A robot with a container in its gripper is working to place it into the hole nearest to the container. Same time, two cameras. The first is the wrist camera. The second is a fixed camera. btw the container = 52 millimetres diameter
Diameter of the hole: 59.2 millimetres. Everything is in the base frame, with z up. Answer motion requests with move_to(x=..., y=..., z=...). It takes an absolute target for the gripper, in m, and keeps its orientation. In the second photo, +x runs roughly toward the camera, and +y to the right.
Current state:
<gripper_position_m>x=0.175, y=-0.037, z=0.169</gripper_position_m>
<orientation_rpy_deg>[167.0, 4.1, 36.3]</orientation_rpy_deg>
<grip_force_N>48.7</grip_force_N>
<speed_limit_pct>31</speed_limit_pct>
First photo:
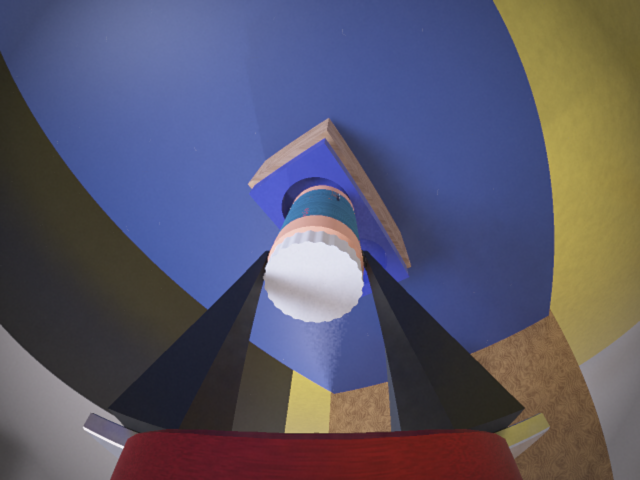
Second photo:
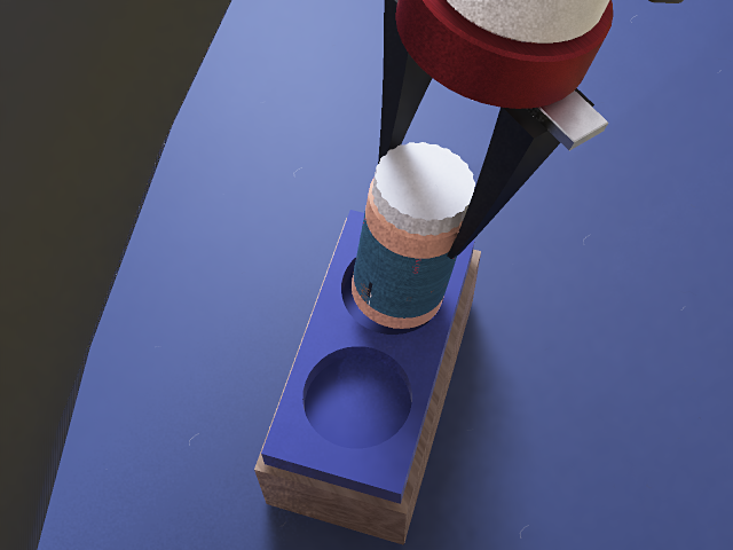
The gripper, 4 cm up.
move_to(x=0.175, y=-0.037, z=0.209)
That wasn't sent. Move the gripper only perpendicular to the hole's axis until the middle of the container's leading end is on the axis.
move_to(x=0.169, y=-0.039, z=0.169)
